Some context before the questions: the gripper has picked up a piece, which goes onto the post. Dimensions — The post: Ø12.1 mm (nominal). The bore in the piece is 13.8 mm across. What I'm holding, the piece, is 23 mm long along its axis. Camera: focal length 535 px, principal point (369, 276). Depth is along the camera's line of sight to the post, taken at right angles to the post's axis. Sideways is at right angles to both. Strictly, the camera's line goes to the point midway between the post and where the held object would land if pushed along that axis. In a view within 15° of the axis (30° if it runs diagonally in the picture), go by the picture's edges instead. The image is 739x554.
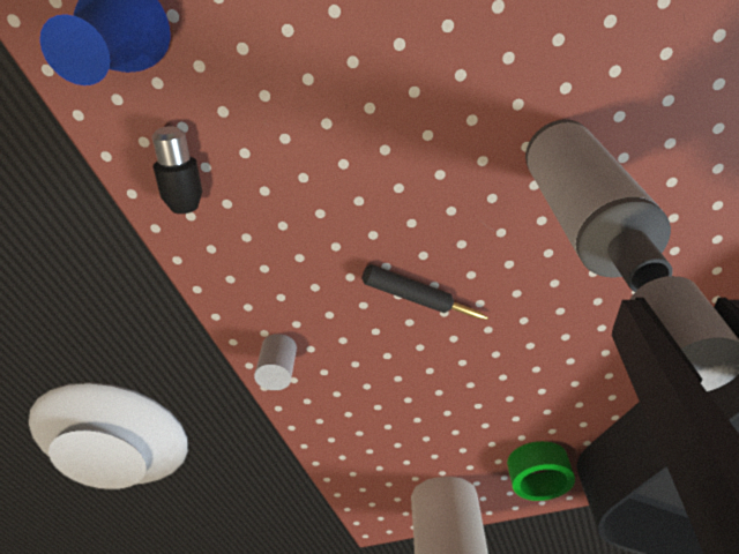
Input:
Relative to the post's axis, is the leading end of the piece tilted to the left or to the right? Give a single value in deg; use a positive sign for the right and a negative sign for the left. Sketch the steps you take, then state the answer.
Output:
Leading end at (661, 303)
20 mm back along its center line: (697, 357)
If it were straight, that would be at (699, 355)
The difference has a component of 2.3 px to the left
At about 4.66 px/mm, that's 2.3 / 4.66 = 0.5 mm
Its rear end leans asin(0.5 / 20) = 1° that way, so its leading end points to the right
Final answer: 1
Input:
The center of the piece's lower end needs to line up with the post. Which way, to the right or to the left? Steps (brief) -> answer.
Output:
Leading end at (661, 303), post at (650, 277)
Gap along the axis ≈ 9.6 mm
Pushed straight on, it lands at (646, 282)
Its miss has a component of 5.6 px to the left
Scale that way ≈ 3.9 px/mm
Offset = 5.6 / 3.9 = 1.4 mm
Final answer: right
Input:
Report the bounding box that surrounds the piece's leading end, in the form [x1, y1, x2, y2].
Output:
[625, 275, 698, 328]
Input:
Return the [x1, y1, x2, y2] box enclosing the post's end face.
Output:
[627, 259, 673, 294]
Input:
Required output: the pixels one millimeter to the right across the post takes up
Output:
3.9
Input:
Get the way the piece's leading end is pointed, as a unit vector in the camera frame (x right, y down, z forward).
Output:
[0.02, -0.60, 0.80]
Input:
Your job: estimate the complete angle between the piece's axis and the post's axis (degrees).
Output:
2
